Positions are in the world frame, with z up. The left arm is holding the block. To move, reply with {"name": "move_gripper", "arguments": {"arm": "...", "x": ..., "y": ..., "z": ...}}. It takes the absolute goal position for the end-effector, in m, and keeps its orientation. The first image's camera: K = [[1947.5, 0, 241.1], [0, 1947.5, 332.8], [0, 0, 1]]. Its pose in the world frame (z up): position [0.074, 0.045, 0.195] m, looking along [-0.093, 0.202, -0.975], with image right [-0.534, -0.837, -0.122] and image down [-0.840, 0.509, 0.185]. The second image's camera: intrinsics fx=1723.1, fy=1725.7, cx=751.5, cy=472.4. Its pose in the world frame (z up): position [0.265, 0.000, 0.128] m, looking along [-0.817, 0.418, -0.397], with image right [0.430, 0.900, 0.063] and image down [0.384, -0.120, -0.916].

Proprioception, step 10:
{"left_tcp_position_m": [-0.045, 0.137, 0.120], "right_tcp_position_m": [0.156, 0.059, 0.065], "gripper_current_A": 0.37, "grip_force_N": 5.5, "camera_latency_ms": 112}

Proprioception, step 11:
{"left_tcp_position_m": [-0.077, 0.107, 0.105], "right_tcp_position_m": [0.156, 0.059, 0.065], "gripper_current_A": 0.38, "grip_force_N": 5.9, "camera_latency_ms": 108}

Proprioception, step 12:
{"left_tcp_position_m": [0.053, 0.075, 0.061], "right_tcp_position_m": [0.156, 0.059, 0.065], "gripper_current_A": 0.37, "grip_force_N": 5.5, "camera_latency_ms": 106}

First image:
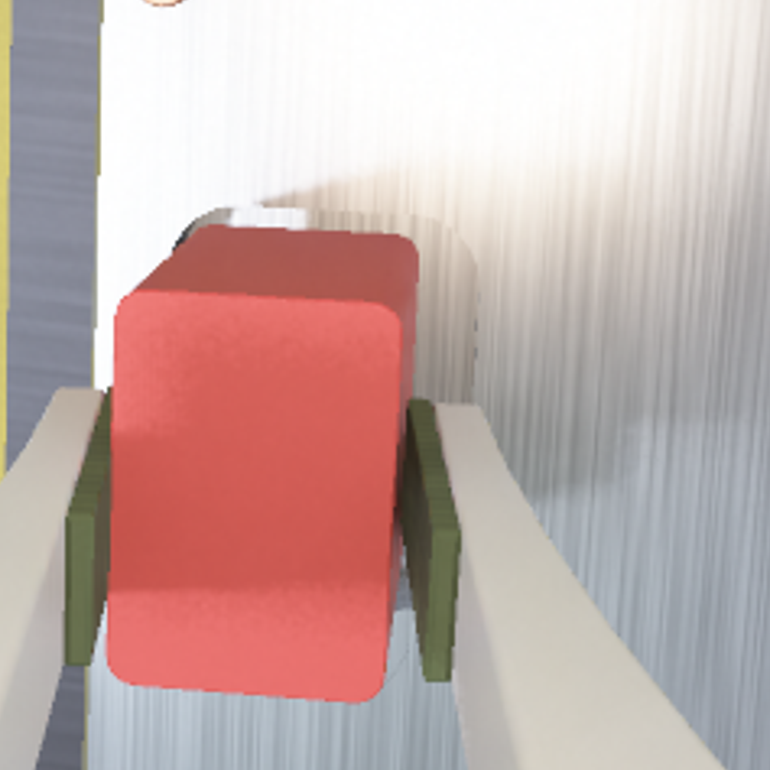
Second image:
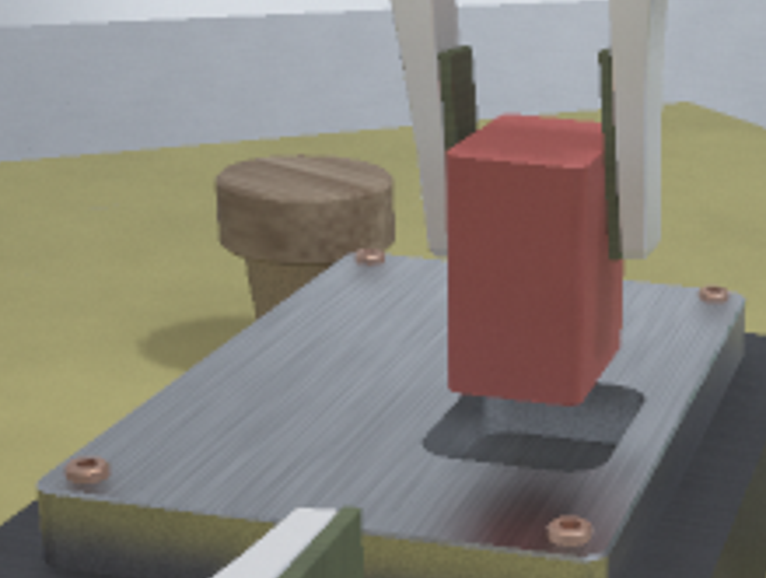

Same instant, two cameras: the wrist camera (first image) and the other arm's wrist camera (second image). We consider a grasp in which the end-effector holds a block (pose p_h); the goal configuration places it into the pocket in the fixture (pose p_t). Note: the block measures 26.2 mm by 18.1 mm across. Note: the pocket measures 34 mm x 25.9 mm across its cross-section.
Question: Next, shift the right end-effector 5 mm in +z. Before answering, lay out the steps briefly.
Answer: Now at [0.156, 0.059, 0.065]
Move by [0.000, 0.000, 0.005]
x: 0.156 + 0.000 = 0.156
y: 0.059 + 0.000 = 0.059
z: 0.065 + 0.005 = 0.070
=> {"name": "move_gripper", "arguments": {"arm": "right", "x": 0.156, "y": 0.059, "z": 0.070}}

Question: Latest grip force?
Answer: 5.5 N
